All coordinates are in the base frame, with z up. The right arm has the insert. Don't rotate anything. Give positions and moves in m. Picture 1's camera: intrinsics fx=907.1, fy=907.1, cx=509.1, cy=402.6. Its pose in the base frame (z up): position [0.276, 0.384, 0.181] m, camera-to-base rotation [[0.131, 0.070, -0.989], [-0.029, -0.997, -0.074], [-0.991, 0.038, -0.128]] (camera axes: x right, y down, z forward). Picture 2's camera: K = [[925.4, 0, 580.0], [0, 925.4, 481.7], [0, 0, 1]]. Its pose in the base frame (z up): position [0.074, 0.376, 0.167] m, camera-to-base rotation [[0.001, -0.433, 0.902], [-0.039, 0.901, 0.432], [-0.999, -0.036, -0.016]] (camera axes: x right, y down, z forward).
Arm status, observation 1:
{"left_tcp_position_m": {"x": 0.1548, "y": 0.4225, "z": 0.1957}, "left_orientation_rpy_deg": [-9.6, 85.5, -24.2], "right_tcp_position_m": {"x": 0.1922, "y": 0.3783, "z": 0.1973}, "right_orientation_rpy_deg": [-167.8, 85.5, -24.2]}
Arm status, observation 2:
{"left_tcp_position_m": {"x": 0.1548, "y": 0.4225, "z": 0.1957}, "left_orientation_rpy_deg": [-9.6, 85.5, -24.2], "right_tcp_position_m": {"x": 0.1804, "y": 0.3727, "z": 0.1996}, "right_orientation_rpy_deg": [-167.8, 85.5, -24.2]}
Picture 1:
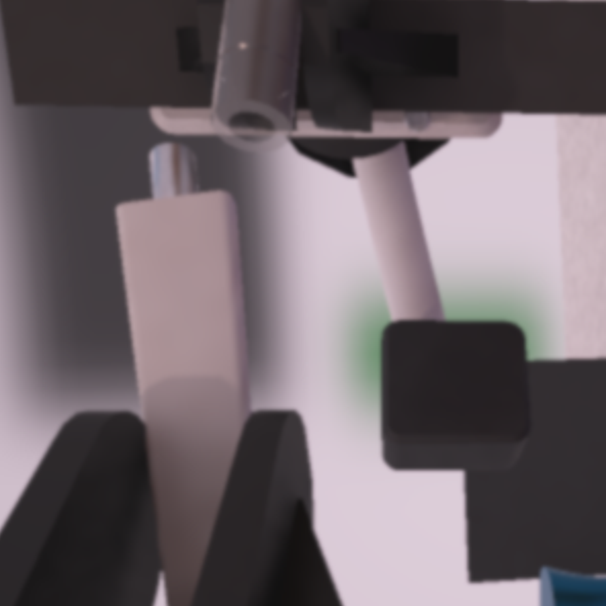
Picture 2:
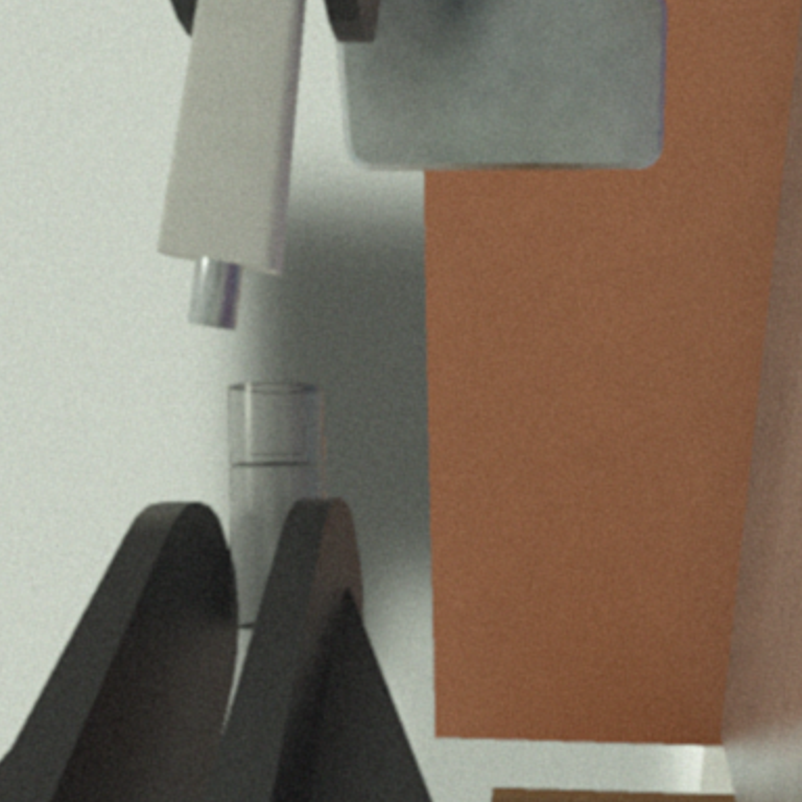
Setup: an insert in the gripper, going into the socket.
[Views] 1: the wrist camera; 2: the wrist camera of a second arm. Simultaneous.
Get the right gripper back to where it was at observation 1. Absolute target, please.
{"x": 0.1922, "y": 0.3783, "z": 0.1973}
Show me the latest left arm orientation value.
[-9.6, 85.5, -24.2]
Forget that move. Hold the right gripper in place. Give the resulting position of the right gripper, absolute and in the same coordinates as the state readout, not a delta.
{"x": 0.1804, "y": 0.3727, "z": 0.1996}
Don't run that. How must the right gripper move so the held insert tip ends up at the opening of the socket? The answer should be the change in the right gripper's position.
{"x": -0.0058, "y": 0.0044, "z": -0.0080}
